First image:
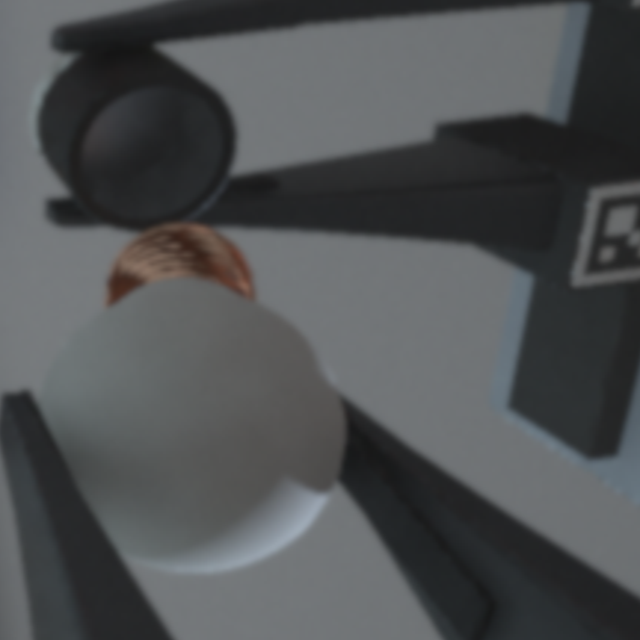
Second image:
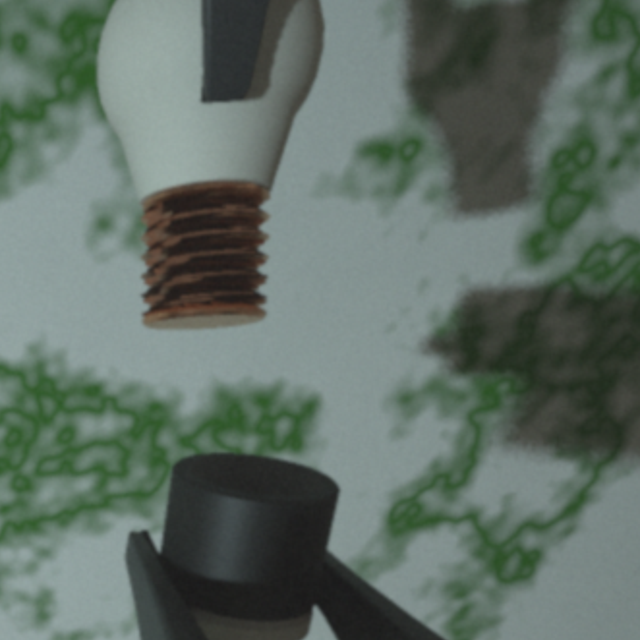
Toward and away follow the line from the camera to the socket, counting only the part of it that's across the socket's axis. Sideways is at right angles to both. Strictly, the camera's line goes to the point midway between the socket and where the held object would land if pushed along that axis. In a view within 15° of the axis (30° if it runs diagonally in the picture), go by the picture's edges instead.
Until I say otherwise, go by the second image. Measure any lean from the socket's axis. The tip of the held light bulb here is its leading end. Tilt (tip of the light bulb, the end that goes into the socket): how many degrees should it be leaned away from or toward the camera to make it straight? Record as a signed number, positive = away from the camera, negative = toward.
14°
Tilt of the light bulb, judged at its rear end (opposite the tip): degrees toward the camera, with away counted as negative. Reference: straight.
-14°
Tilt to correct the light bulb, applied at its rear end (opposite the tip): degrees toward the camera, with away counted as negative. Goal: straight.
14°
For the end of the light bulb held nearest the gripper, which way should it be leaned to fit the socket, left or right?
right
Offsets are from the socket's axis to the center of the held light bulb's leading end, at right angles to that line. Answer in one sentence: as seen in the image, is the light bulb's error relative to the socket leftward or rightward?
Its error is leftward.
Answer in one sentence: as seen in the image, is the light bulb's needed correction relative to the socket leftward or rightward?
Its needed correction is rightward.
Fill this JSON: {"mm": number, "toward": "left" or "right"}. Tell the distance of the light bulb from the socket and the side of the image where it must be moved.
{"mm": 10.1, "toward": "right"}
